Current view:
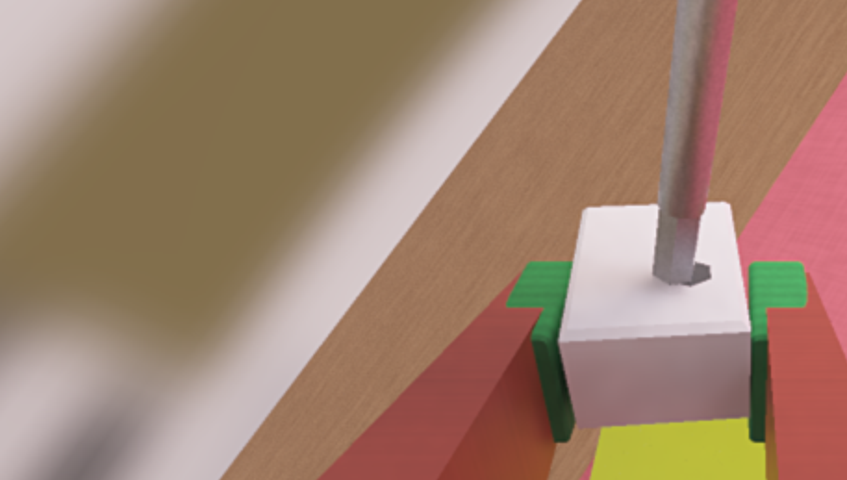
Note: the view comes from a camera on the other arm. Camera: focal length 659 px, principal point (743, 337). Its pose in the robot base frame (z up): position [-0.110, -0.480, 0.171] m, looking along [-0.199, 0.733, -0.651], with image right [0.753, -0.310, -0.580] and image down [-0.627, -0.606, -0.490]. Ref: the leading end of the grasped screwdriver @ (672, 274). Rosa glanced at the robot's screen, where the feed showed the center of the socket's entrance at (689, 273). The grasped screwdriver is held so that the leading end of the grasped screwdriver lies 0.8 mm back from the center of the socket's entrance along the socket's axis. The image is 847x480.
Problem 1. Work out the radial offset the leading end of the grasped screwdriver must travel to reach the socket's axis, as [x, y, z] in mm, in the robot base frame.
[1.9, 0.8, -1.5]
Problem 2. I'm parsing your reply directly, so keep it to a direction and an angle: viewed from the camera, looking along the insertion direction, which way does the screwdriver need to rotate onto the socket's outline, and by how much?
counterclockwise 10°
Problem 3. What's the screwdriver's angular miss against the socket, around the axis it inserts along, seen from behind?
10 degrees clockwise
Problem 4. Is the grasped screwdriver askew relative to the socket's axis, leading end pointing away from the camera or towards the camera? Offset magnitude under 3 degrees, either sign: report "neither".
neither
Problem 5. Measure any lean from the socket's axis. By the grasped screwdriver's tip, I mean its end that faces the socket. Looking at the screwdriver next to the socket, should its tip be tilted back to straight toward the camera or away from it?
Its tip should be tilted back toward the camera.
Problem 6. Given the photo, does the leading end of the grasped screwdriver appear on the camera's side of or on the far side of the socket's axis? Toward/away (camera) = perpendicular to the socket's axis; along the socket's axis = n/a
camera's side
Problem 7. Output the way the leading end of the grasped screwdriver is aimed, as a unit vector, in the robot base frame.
[-0.73, 0.06, -0.68]
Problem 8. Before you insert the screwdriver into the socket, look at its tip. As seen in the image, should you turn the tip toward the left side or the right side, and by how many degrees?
The right side, 9 degrees
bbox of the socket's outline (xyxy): [668, 260, 711, 286]
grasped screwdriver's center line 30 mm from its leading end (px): (703, 32)
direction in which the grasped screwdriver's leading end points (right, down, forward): [-0.17, 0.75, 0.63]
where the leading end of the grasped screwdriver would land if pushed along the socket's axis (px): (673, 279)
